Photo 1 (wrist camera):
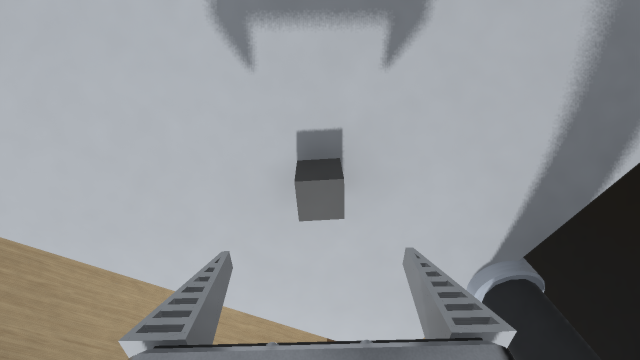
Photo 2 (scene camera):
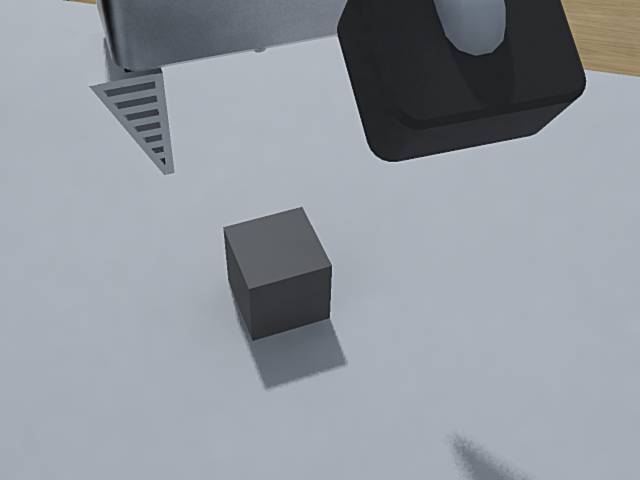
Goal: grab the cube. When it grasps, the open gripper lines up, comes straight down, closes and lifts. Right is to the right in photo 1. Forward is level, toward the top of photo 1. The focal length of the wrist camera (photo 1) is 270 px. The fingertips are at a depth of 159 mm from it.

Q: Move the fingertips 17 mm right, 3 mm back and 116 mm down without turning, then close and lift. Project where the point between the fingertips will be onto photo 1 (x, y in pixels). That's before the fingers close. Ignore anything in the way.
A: (334, 171)

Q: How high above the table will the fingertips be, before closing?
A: 13 mm

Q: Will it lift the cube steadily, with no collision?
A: Yes
